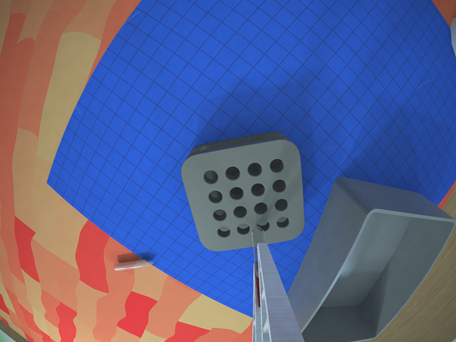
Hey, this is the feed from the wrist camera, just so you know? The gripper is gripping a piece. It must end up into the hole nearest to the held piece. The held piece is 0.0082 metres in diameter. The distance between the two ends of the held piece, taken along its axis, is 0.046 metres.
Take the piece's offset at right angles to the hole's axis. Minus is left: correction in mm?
4.5 mm
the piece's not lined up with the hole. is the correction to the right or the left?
to the right
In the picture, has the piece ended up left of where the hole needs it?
Yes
